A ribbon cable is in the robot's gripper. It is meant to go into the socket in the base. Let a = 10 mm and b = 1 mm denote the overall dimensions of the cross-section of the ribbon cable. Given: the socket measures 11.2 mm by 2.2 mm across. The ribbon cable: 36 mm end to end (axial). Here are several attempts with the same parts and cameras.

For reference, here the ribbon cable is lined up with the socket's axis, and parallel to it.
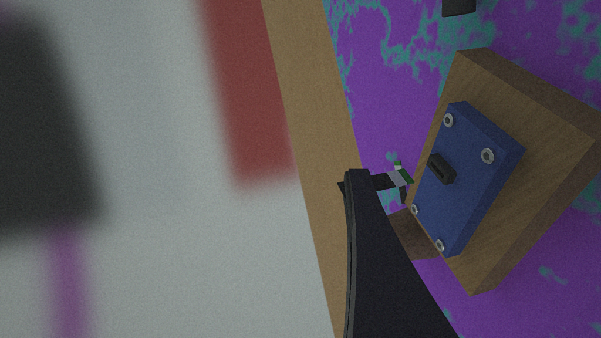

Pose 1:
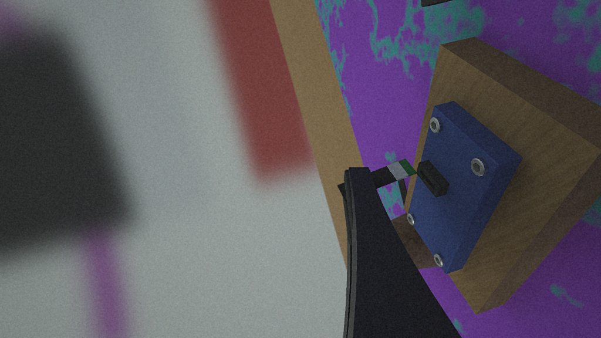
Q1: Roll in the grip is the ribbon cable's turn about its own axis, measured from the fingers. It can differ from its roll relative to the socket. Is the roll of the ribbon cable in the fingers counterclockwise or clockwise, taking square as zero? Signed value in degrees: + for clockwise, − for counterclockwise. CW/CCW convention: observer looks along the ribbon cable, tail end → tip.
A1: 0
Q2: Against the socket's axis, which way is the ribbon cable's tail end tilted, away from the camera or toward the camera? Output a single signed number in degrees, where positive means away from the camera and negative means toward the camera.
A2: 7
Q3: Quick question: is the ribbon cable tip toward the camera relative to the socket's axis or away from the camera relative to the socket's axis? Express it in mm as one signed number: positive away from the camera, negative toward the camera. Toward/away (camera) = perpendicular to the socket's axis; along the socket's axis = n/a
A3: 8.6
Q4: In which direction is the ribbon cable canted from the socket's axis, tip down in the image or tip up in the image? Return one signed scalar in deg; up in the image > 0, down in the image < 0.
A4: 5

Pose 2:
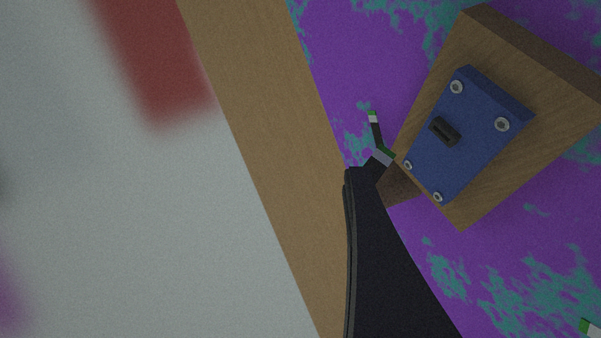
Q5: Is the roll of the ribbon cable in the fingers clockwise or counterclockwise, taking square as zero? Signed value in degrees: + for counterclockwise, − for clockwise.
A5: -20
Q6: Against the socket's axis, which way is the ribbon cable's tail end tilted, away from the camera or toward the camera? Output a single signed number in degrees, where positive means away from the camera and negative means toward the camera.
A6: -9
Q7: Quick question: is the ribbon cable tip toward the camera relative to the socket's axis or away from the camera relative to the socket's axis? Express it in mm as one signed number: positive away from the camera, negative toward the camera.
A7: 8.9
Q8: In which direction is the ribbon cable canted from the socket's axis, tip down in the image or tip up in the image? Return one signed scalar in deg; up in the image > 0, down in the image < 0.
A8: 20

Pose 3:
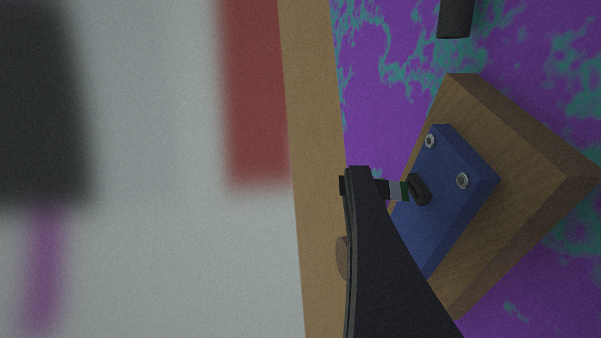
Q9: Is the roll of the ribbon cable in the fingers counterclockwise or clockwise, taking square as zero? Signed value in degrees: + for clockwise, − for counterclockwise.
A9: 25
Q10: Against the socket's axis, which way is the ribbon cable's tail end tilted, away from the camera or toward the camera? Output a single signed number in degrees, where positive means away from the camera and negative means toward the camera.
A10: -2
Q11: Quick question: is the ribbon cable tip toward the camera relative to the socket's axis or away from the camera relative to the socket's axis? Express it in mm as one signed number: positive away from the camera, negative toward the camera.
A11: 1.2
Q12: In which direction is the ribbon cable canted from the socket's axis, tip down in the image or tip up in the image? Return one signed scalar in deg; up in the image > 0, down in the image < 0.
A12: -9

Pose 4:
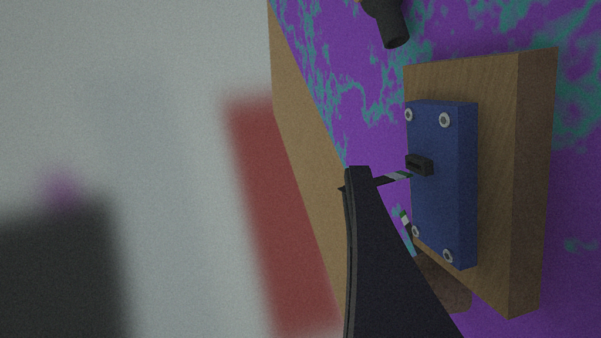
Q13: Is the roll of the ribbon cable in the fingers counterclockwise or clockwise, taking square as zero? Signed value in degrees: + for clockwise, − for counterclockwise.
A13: -29
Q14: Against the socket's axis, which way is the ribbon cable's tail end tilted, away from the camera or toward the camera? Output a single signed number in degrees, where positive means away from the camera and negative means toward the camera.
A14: -5
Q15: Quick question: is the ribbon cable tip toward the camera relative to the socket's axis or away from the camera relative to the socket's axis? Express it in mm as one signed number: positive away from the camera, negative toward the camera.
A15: 3.4
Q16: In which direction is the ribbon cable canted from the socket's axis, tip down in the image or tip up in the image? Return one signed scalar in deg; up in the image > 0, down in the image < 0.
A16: 2

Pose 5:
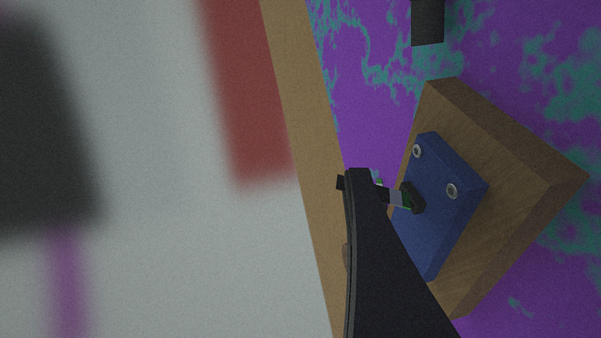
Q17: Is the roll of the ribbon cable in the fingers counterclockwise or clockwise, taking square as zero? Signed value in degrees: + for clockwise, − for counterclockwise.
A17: -3
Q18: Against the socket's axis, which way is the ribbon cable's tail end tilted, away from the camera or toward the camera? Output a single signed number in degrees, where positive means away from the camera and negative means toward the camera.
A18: 6
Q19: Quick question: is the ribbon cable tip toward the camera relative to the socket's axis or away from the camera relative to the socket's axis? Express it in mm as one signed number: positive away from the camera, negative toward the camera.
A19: -7.3
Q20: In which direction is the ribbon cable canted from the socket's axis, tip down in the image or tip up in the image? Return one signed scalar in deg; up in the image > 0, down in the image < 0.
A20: -28

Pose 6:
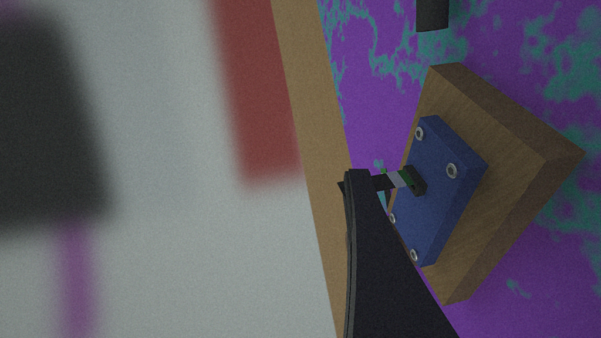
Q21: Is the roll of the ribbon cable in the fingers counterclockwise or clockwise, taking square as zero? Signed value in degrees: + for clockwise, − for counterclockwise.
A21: 0
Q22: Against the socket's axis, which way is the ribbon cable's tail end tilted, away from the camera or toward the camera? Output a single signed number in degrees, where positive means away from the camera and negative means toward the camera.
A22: -3
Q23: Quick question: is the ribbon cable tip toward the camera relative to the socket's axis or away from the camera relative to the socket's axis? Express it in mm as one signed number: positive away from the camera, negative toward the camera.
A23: -5.3

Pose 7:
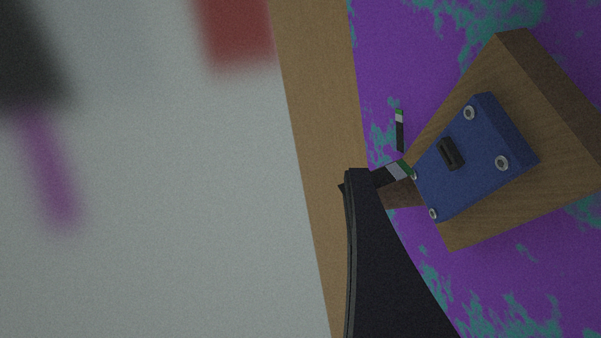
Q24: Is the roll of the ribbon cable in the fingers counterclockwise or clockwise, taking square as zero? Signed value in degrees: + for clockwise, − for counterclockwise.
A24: 1
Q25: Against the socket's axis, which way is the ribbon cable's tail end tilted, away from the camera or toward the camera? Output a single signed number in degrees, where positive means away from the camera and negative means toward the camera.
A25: 2
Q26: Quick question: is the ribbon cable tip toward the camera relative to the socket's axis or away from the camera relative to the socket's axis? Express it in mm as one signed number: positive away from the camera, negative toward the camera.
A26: -1.8
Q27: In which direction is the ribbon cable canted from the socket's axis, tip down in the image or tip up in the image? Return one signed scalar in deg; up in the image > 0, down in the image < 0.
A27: 7
